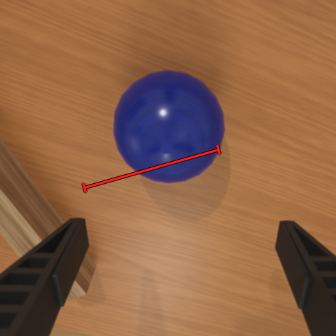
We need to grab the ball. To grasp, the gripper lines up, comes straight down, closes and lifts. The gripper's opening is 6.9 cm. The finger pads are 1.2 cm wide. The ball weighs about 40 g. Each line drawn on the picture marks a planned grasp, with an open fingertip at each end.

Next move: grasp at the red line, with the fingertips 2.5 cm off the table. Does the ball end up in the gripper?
No.
